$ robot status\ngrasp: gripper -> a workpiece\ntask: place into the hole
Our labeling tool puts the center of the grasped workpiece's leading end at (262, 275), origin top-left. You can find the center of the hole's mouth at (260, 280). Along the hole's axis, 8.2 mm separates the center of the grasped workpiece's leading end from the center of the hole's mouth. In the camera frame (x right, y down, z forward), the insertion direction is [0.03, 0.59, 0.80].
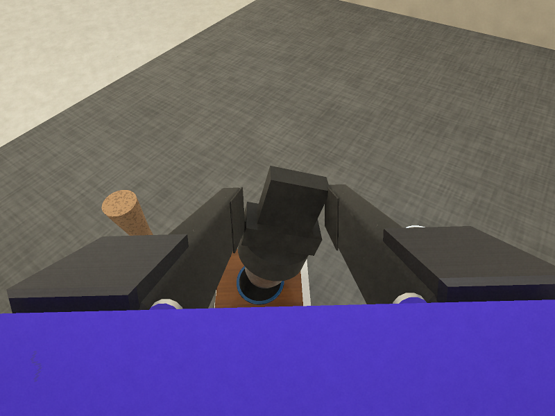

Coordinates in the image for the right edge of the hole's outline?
(280, 276)

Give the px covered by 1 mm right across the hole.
1.5

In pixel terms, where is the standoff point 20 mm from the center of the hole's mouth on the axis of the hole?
(257, 267)

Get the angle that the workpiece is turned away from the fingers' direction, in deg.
64.1

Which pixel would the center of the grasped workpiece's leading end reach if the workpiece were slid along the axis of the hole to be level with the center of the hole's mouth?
(263, 280)

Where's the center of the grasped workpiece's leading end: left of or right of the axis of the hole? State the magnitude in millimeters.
2.5 mm right

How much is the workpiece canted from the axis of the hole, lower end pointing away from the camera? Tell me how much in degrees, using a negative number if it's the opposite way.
-9.7

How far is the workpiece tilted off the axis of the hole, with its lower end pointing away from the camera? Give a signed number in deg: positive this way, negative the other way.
-9.7

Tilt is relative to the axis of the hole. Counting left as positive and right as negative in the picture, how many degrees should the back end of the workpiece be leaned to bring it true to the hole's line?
19.4°

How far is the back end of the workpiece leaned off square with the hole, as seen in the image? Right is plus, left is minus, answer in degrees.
19.4°

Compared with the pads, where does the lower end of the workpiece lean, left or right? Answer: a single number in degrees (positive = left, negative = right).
17.3

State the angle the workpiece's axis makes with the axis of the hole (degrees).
21.6
